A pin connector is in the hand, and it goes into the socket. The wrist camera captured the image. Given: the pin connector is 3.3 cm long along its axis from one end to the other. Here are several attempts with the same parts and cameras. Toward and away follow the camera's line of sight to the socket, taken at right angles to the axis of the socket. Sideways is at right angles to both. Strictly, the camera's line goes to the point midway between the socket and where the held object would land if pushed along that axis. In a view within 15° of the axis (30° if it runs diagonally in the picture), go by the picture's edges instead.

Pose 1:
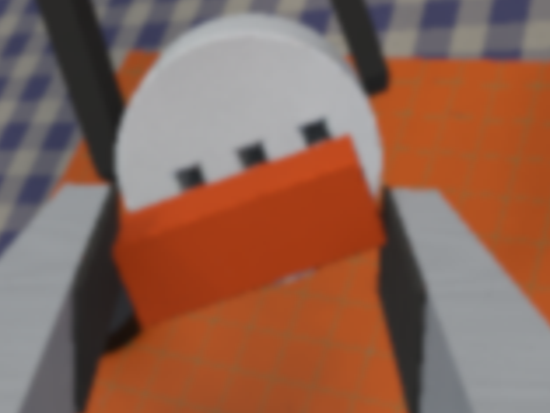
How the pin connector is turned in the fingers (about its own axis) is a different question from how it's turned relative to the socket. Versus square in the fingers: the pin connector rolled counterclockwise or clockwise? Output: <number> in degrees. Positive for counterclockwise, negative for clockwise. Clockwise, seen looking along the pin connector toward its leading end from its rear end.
+21.6
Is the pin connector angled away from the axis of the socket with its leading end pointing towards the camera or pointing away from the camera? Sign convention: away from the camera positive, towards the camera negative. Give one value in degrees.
-0.1
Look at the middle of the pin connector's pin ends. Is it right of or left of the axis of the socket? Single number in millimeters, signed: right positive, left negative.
+0.2
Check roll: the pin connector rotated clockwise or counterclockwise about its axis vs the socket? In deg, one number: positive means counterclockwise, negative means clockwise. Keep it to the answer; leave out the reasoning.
0.0
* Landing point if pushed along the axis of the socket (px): (254, 163)

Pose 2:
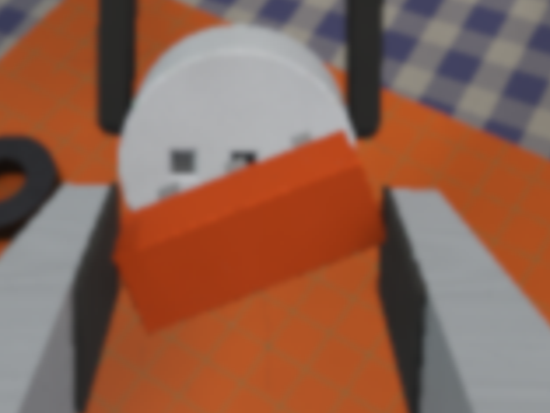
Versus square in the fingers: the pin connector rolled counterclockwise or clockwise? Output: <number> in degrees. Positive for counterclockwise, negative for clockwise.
+21.8
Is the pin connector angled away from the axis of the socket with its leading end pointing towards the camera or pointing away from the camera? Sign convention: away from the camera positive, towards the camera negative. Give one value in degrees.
+0.3
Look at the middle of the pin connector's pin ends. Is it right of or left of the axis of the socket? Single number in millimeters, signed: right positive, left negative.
-1.0
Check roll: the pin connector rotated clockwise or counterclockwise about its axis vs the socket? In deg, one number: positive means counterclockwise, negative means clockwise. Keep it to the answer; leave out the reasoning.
+21.8
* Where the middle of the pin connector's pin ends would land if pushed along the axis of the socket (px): (239, 119)

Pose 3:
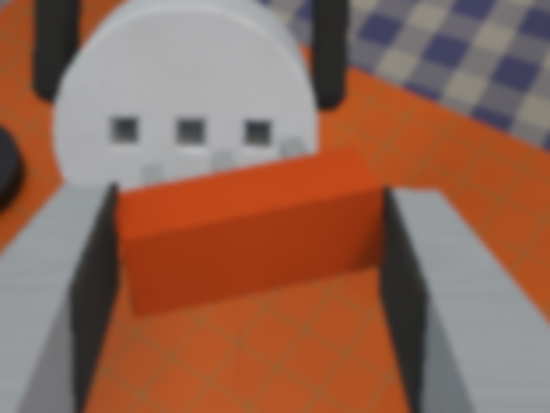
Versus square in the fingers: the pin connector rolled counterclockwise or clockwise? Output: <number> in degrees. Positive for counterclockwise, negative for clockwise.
+8.4
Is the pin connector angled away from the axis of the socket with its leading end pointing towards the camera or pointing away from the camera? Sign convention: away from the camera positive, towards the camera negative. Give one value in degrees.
-2.3
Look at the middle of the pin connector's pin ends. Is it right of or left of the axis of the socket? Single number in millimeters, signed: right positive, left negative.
+6.0
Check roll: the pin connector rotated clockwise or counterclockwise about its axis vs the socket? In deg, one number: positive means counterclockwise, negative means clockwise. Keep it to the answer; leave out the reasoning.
+9.2
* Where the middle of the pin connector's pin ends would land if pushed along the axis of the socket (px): (223, 142)

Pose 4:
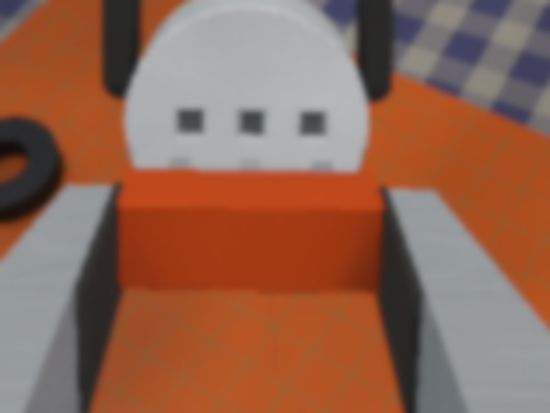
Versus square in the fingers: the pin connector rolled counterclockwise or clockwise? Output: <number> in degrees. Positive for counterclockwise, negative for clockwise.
0.0
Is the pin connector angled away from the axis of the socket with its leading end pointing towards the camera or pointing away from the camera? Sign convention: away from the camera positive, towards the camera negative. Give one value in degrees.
0.0
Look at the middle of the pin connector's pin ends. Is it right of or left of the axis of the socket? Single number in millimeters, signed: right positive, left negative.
0.0
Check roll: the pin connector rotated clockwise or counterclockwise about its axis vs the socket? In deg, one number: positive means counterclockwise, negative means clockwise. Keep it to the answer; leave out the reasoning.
0.0
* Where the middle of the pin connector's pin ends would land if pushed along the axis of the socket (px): (251, 124)

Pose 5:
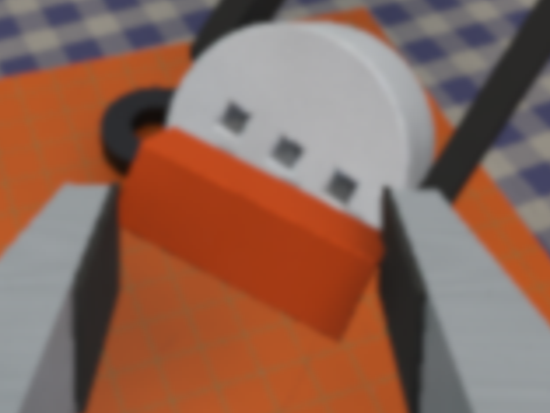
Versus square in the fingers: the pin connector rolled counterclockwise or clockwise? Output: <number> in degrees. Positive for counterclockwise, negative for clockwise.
-23.3
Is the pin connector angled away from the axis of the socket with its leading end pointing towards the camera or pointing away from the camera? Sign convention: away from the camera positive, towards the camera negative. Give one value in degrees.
+5.7
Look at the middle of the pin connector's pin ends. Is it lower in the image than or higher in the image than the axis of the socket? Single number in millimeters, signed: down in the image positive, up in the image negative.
+5.9
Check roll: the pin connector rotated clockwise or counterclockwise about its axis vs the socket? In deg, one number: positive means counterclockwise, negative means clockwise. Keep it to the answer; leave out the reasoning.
+4.1
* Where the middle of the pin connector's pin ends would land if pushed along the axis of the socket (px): (311, 178)

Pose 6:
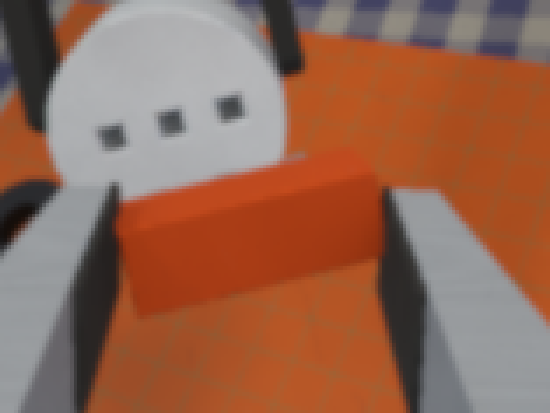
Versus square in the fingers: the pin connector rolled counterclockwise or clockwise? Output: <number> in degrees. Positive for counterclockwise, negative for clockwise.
+12.7
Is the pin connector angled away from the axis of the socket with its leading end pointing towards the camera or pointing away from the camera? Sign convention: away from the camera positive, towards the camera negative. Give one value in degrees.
+5.6
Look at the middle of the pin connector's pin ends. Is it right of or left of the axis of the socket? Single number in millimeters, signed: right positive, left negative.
+11.9
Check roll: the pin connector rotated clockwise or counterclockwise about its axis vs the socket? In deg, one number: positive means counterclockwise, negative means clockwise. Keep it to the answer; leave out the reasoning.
-3.0
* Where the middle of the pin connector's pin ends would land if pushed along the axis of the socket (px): (230, 134)

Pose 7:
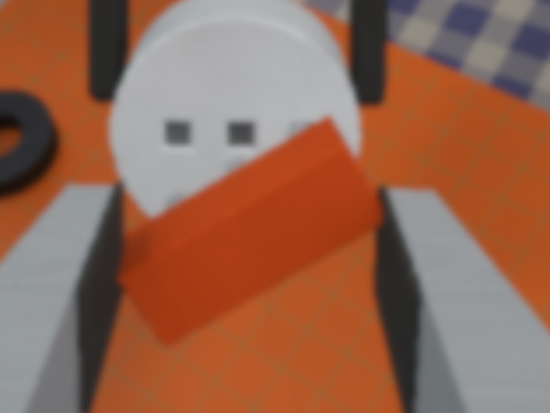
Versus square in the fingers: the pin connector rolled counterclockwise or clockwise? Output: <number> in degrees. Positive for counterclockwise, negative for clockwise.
+31.3
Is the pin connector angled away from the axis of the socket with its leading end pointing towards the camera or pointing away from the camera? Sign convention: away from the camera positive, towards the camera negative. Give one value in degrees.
+3.4
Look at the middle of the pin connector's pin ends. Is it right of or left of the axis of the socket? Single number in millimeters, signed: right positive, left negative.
0.0
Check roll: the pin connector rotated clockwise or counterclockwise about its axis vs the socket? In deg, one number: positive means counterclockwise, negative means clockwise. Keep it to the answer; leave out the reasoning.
+31.2
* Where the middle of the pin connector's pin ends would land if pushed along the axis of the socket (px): (240, 126)

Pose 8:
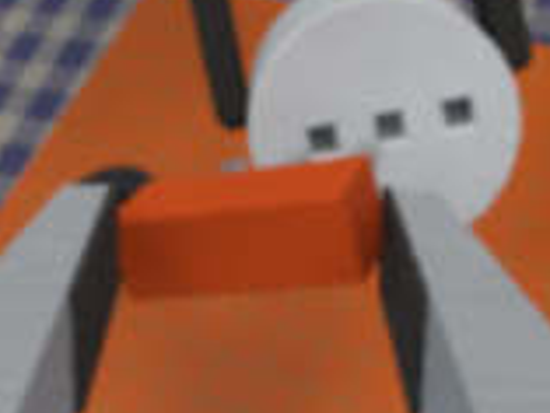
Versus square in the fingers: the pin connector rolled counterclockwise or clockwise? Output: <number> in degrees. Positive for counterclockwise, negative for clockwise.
+17.2
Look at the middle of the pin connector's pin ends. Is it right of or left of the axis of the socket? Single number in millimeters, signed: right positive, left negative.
-16.1
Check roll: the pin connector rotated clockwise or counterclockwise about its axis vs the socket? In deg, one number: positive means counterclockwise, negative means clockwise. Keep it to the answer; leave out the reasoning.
+3.3
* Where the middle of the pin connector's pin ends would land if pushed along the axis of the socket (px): (300, 146)
